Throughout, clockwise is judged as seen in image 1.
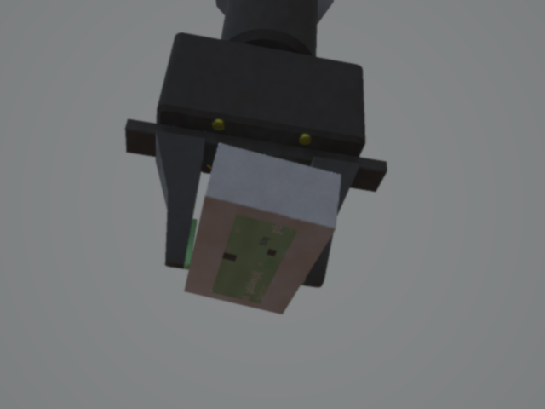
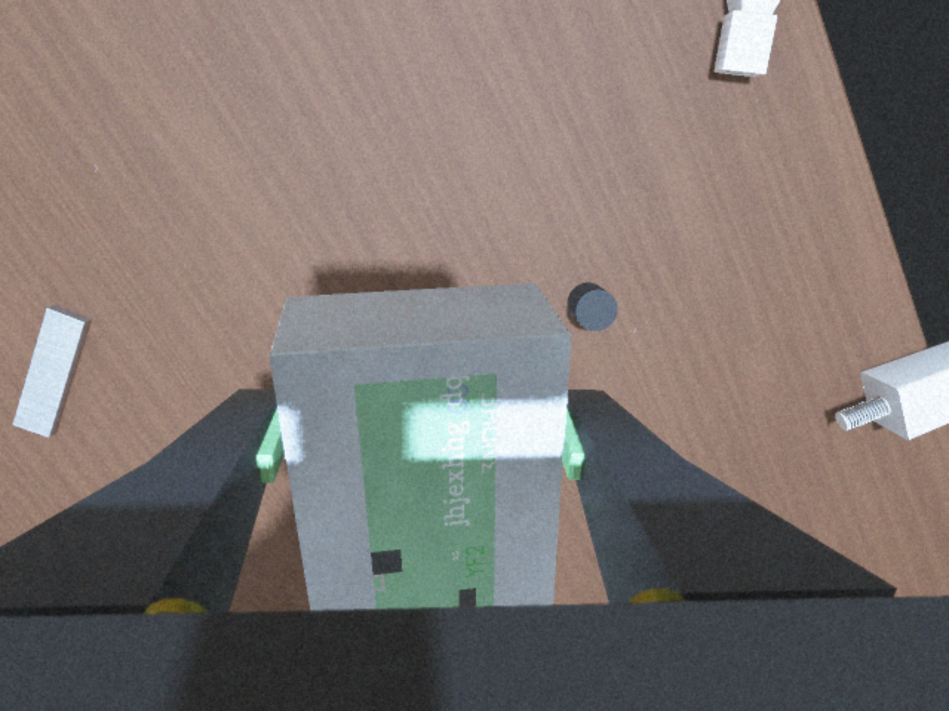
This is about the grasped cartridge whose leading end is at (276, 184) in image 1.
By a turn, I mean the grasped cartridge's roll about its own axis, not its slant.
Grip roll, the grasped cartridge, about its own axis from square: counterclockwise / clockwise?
Clockwise
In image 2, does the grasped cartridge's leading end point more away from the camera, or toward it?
Away
